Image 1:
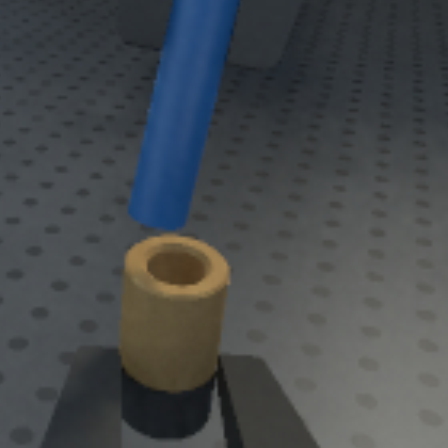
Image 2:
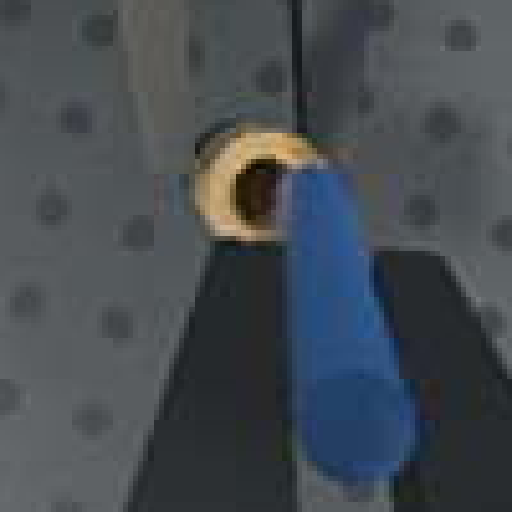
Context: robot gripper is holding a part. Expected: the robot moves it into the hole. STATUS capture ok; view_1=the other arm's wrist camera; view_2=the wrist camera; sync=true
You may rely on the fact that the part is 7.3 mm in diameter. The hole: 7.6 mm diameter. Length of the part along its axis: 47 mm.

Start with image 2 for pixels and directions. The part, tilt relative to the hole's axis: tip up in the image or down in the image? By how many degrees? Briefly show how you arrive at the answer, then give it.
Tip at (310, 201)
30 mm back along its center line: (333, 320)
If it were straight, that would be at (386, 239)
The difference has a component of 82.1 px down in the image
At about 13.89 px/mm, that's 82.1 / 13.89 = 5.9 mm
Its back end leans asin(5.9 / 30) = 11° that way, so its tip points up in the image
Final answer: up, 11°

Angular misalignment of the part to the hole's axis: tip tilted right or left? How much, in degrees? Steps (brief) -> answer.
Tip at (310, 201)
30 mm back along its center line: (333, 320)
If it were straight, that would be at (386, 239)
The difference has a component of 53.0 px left
At about 13.09 px/mm, that's 53.0 / 13.09 = 4.0 mm
Its back end leans asin(4.0 / 30) = 8° that way, so its tip points right
Final answer: right, 8°

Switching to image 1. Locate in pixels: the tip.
(156, 217)

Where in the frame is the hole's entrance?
(176, 263)

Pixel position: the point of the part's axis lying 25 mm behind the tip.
(202, 17)

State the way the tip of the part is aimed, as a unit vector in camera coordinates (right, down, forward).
[-0.18, 0.95, 0.28]

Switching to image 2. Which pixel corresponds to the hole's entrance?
(269, 193)

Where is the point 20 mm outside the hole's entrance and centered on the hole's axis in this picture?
(305, 214)

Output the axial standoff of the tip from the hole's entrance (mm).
6.6 mm

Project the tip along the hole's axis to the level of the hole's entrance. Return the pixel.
(298, 195)

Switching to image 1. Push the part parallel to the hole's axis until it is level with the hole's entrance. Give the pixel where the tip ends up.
(153, 260)

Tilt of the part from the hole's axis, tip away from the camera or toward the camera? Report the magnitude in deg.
toward, 12°

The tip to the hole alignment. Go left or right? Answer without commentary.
right

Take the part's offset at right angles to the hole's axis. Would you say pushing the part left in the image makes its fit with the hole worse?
Yes
